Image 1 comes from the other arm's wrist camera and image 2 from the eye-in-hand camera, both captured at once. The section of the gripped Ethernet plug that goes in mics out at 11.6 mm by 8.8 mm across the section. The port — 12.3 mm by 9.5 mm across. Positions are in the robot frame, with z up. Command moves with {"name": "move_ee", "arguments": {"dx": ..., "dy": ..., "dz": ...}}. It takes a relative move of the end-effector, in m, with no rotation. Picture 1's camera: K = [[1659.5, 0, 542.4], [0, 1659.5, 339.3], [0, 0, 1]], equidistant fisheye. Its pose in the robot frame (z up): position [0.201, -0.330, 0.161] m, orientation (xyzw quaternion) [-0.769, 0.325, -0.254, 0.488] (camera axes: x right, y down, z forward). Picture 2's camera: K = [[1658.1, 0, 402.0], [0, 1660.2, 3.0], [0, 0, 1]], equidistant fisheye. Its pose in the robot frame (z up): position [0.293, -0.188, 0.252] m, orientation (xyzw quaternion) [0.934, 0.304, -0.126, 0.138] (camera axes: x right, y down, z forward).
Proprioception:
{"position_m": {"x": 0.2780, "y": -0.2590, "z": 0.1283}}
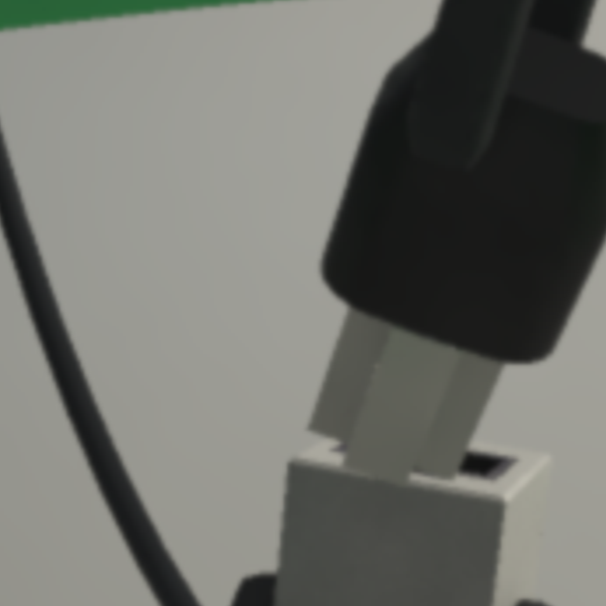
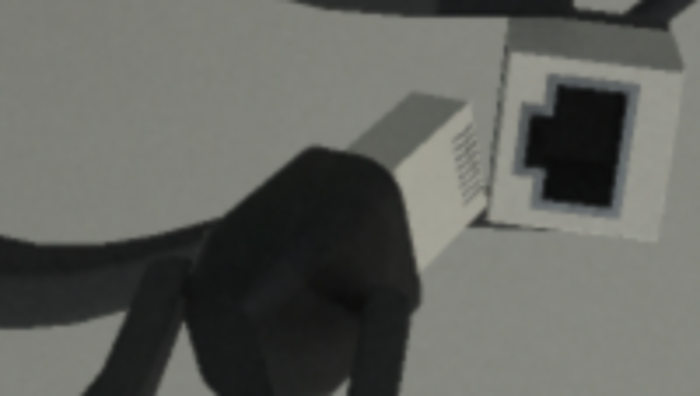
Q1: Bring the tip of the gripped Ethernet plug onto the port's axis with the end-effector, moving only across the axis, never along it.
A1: {"name": "move_ee", "arguments": {"dx": 0.0111, "dy": 0.0061, "dz": -0.0032}}
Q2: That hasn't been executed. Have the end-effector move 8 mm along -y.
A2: {"name": "move_ee", "arguments": {"dx": 0.0000, "dy": -0.0080, "dz": 0.0000}}
